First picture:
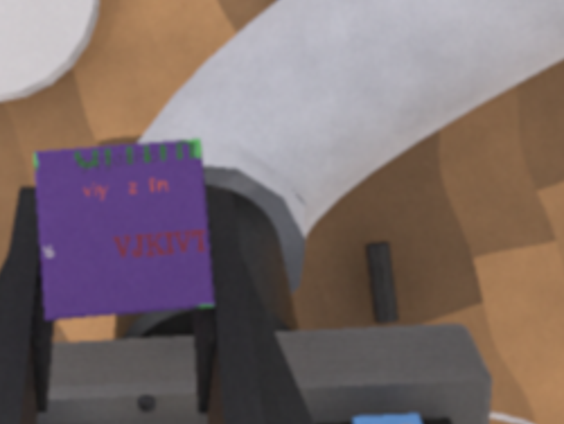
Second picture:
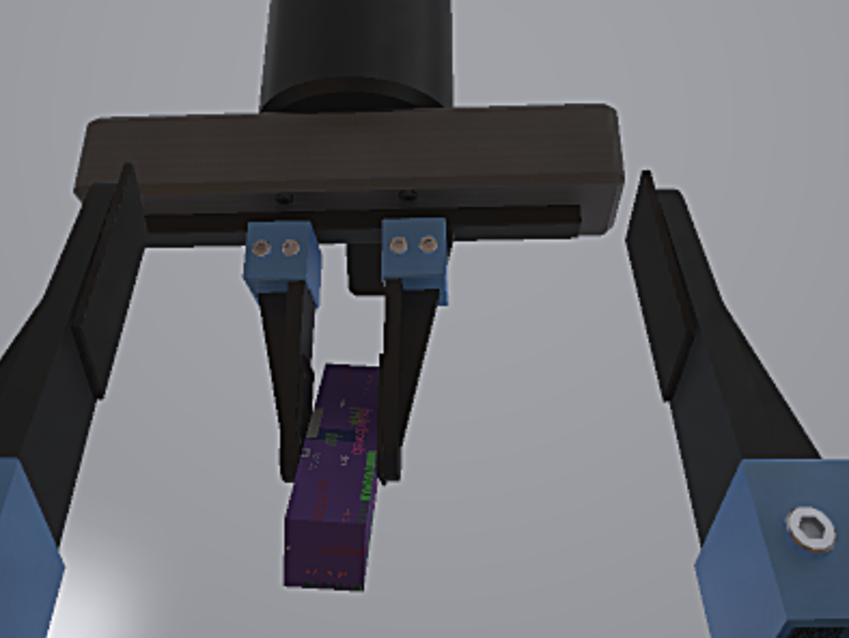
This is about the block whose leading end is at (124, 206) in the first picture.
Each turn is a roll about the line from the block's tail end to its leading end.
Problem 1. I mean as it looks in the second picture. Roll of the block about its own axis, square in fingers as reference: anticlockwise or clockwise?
Clockwise

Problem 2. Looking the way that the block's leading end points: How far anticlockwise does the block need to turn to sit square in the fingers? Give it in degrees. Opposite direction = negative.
-5.3

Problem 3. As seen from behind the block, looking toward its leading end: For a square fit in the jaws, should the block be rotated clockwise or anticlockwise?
Clockwise

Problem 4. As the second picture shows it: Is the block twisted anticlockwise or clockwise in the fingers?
Clockwise
